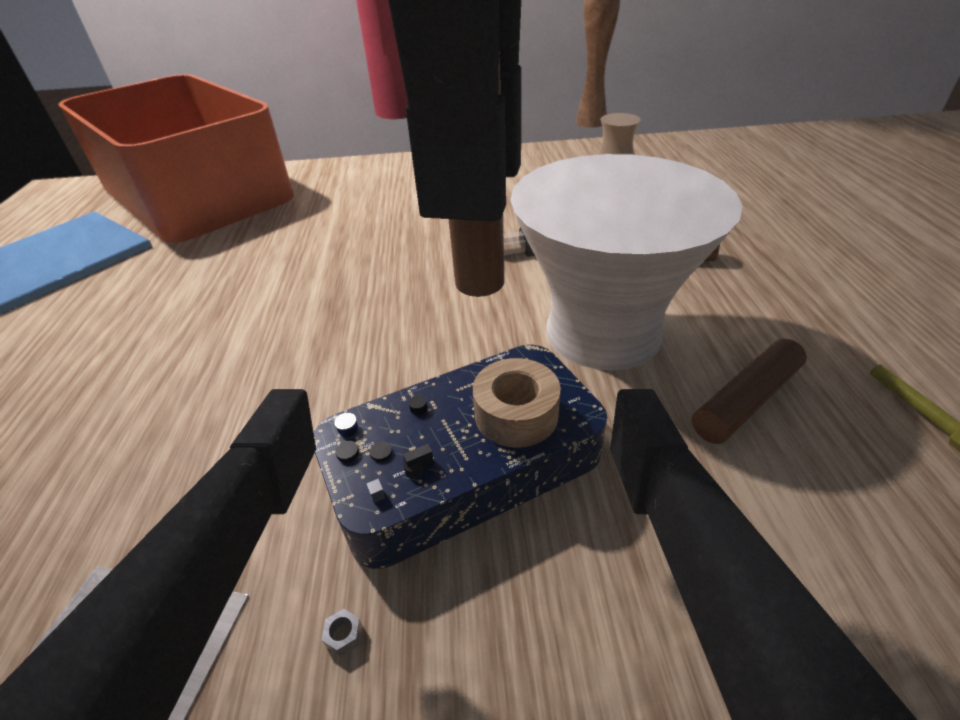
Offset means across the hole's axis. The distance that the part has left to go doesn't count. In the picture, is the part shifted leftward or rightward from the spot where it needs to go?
It's shifted leftward.

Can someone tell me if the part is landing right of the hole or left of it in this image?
It's landing left of it.

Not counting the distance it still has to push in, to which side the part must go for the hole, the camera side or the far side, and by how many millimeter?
To the camera side, 5 mm.

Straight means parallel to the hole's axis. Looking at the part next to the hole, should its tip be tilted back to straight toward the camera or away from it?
Its tip should be tilted back toward the camera.

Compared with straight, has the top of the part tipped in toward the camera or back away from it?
It has tipped 3 degrees in toward the camera.
